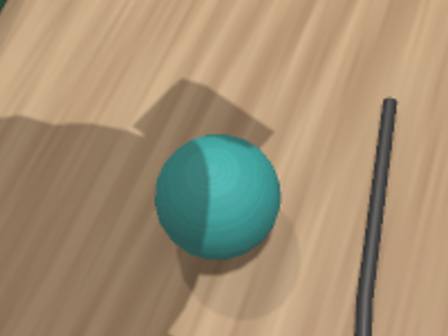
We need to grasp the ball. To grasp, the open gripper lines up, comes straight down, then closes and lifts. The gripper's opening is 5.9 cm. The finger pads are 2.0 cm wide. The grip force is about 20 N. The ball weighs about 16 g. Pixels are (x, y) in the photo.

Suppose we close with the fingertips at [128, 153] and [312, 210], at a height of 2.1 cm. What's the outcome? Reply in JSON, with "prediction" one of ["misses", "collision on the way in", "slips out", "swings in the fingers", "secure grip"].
{"prediction": "secure grip"}
